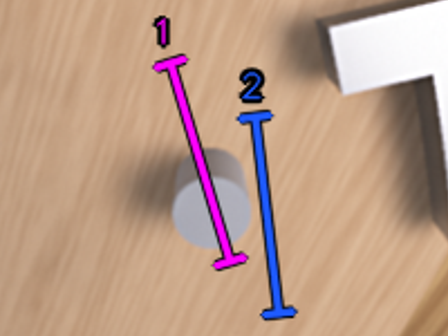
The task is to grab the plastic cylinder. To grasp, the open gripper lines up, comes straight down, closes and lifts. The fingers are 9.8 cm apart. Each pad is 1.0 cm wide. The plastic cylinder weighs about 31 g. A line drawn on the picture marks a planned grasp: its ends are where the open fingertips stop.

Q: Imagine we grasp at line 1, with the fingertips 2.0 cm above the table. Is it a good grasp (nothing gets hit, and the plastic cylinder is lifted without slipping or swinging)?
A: Yes
